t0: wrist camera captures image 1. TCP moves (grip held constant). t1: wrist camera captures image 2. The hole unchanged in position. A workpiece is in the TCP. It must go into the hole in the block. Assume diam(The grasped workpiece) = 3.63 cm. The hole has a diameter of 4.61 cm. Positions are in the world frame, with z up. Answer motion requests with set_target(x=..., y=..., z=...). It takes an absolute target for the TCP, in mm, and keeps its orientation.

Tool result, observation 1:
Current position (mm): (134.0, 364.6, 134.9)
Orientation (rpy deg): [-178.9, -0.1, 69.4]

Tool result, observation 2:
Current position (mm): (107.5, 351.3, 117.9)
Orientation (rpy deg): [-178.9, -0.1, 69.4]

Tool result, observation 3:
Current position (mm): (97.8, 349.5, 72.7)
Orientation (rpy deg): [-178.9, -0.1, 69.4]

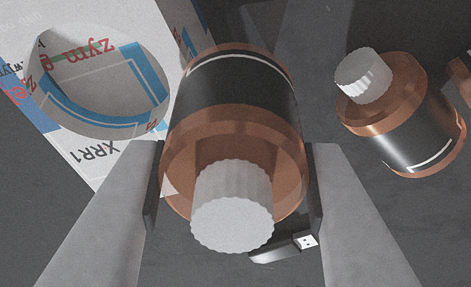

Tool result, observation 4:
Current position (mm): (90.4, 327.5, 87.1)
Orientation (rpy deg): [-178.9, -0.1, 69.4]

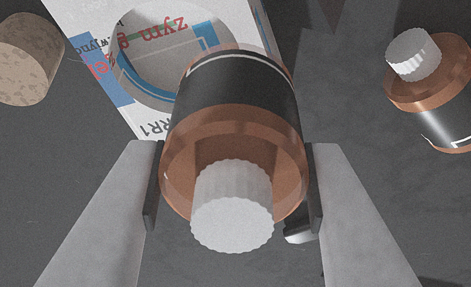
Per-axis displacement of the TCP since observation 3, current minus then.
(-7.4, -22.0, 14.4)

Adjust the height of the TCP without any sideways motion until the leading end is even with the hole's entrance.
set_target(x=90.4, y=327.5, z=70.0)
